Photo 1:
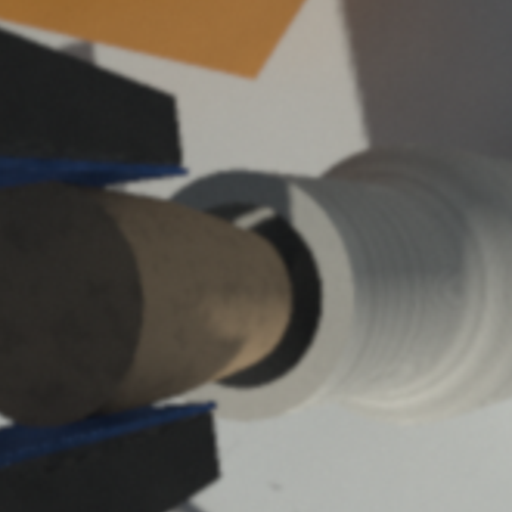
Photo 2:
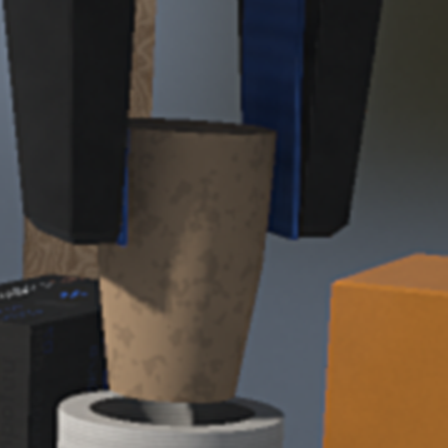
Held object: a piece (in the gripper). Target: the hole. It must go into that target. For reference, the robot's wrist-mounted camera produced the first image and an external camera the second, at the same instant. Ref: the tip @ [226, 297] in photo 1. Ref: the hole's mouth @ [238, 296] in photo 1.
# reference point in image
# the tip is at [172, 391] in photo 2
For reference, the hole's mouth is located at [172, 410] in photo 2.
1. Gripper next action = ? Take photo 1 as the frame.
It's lined up and straight, so slide it straight in.
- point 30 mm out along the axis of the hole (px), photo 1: [66, 308]
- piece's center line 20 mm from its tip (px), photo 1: [116, 300]
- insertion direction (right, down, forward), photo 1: [0.33, -0.08, 0.94]
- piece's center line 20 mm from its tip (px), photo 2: [182, 224]
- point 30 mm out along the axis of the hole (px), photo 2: [182, 158]
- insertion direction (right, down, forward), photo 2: [-0.04, 0.98, 0.21]
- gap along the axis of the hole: 2.3 mm
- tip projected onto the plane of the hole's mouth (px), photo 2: [171, 410]
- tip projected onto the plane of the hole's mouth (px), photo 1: [237, 296]
